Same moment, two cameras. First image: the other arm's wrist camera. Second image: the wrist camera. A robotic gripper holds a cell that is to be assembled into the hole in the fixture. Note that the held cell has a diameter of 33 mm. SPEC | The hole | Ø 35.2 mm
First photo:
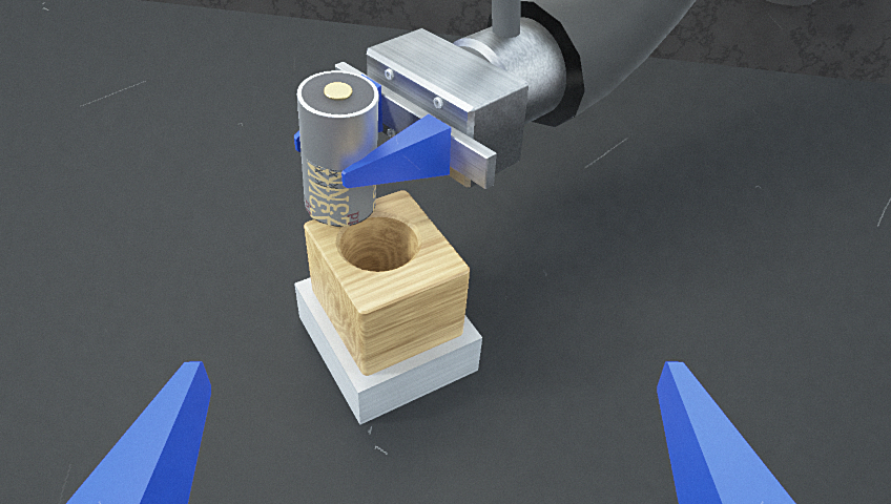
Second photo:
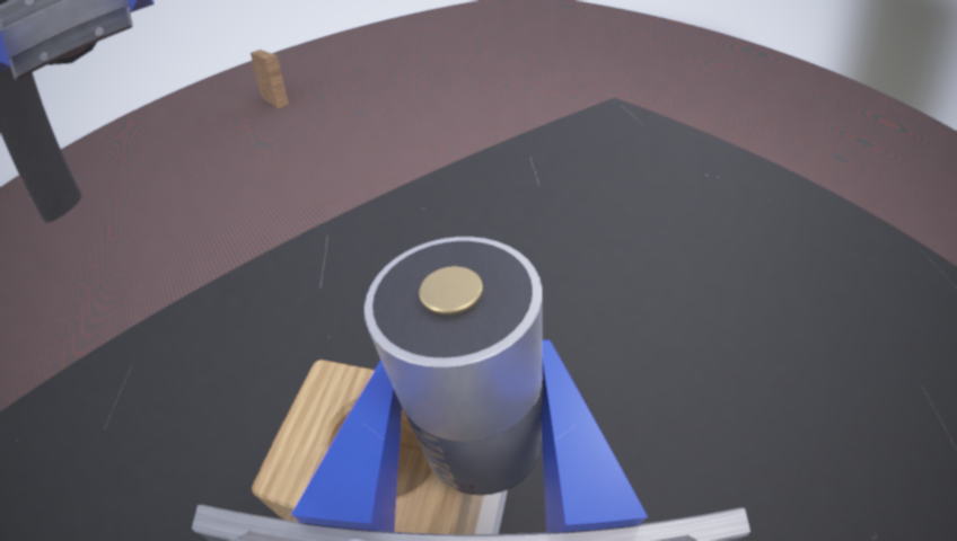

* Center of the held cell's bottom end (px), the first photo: (340, 202)
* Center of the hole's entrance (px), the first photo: (379, 240)
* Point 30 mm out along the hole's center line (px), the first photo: (377, 189)
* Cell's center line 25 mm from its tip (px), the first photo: (339, 161)
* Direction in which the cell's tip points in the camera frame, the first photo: [-0.09, 0.69, 0.72]
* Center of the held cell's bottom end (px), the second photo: (483, 442)
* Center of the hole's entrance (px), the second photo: (382, 443)
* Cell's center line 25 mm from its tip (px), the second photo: (473, 396)
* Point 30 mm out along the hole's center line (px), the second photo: (355, 386)
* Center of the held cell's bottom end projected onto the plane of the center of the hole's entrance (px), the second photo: (483, 445)
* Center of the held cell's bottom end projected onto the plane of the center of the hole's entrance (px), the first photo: (340, 205)

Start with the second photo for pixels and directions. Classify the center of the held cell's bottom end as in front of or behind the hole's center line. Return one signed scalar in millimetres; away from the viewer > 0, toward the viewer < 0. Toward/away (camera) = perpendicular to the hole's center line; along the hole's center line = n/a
-10.3

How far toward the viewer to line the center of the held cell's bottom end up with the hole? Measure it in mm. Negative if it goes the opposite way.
-10.3

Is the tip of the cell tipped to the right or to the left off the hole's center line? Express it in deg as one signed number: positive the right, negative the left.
3

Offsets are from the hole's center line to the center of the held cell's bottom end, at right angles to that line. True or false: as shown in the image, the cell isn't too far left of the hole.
True

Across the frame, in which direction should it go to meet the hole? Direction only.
left

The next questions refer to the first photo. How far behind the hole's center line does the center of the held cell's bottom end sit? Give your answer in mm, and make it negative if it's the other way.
24.6
